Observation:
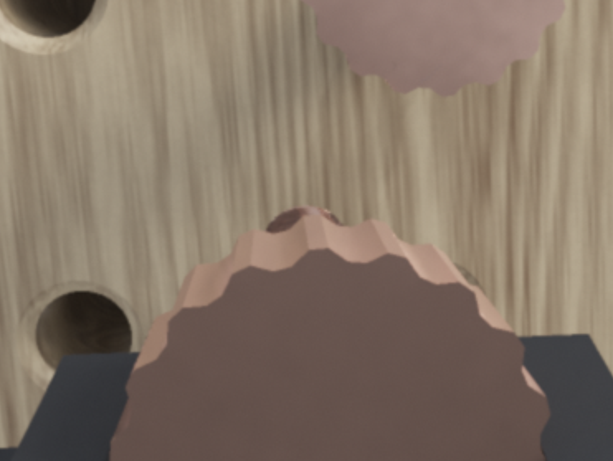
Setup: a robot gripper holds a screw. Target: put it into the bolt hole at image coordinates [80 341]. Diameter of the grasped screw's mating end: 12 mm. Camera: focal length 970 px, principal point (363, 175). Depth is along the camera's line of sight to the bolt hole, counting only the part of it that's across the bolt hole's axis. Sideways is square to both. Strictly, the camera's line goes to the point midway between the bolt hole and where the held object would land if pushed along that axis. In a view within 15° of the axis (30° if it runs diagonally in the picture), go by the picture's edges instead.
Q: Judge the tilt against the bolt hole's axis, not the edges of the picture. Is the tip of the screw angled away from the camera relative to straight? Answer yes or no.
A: yes
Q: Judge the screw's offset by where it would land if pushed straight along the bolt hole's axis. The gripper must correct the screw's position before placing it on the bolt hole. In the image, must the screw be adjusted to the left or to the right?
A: To the left
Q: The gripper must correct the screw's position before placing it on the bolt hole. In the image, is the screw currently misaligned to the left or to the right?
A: To the right
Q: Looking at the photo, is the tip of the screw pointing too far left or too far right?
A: It's pointing too far left.
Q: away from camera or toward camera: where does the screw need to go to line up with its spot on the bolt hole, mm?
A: away from camera, 25.3 mm
